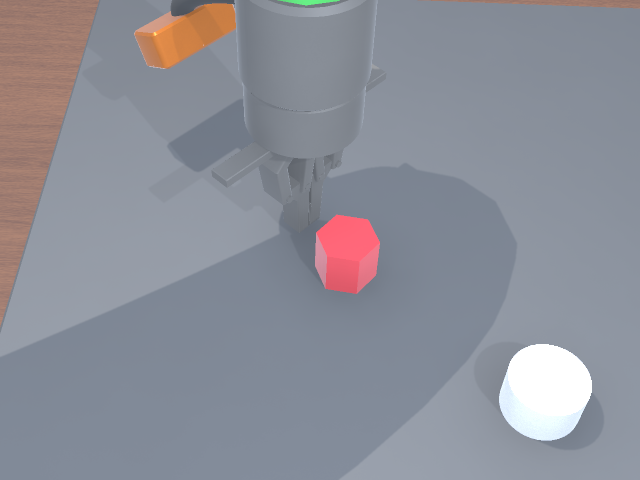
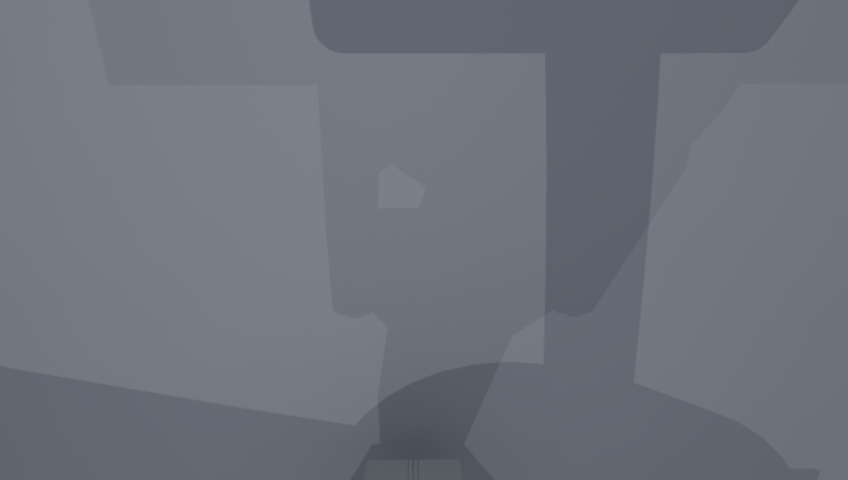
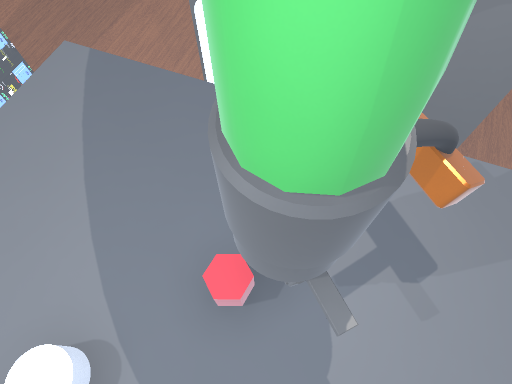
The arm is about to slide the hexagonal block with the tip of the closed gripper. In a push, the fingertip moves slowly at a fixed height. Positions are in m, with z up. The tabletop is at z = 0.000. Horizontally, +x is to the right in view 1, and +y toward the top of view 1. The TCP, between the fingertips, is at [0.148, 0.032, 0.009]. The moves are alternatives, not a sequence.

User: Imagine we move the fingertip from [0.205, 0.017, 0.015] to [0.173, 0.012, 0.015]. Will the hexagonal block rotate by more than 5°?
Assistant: Yes

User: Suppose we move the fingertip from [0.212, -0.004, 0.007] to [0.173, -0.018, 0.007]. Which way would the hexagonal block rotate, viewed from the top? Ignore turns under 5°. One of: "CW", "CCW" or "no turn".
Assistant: CW

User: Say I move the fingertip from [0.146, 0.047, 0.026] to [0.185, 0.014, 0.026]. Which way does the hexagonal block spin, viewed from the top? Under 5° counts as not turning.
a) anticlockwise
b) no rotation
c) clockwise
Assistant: c

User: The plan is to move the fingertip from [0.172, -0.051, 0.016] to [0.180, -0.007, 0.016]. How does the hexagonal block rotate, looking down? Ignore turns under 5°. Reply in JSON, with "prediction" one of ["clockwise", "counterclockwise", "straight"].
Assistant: {"prediction": "counterclockwise"}

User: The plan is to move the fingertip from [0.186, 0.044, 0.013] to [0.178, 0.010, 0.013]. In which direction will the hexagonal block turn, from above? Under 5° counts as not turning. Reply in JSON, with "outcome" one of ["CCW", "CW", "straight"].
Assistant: {"outcome": "straight"}

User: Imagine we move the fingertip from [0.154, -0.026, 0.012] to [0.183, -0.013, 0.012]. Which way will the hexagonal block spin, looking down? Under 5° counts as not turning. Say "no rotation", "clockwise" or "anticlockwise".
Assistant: anticlockwise

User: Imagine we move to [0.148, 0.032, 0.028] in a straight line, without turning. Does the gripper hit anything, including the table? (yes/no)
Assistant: no

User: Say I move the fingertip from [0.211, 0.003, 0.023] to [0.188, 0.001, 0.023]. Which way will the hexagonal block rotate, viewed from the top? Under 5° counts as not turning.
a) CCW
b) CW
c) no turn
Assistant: c

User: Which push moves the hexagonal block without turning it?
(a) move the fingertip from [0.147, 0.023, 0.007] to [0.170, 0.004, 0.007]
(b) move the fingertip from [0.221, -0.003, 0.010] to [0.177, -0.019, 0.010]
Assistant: (a)

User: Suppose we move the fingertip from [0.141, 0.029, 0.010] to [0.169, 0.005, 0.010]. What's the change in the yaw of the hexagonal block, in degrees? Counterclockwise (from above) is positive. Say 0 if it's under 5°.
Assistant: 0
